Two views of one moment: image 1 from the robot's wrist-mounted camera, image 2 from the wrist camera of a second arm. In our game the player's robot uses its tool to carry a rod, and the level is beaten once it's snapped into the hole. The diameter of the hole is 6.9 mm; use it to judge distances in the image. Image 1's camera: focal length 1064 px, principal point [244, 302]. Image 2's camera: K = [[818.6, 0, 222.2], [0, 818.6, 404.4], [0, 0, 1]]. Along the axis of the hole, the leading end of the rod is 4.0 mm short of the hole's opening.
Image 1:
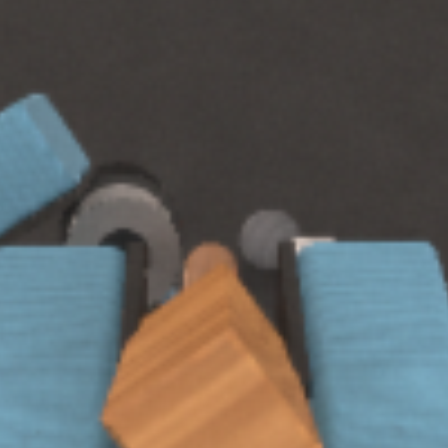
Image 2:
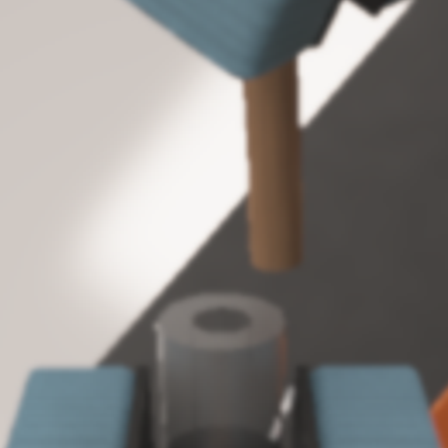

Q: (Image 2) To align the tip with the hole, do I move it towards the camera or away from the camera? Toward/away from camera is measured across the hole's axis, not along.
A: towards
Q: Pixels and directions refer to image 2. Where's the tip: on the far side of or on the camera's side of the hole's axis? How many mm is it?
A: 9 mm to the far side
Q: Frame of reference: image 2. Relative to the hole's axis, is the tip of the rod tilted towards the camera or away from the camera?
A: away
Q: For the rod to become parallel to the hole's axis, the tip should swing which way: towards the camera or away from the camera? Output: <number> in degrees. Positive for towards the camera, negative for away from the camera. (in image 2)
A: +4.2
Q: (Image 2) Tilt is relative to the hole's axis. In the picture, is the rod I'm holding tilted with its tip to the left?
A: No
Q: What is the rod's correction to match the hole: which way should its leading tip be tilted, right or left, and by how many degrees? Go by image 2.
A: Left, 3.6 degrees
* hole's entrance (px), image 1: [123, 255]
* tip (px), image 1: [210, 268]
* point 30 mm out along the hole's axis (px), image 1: [128, 301]
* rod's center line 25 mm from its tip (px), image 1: [211, 305]
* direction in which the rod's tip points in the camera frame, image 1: [-0.03, -0.18, 0.98]
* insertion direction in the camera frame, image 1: [-0.13, -0.19, 0.97]
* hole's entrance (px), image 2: [221, 319]
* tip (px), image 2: [277, 259]
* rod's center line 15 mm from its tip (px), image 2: [272, 135]
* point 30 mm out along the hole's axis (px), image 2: [218, 37]
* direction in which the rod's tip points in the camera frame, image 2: [0.07, 0.81, 0.58]
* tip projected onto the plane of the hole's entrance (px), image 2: [276, 290]
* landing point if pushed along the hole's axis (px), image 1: [207, 263]
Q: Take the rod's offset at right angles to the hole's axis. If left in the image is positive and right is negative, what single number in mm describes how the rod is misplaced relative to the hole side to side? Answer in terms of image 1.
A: -11 mm
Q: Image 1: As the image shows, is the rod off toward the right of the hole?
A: Yes
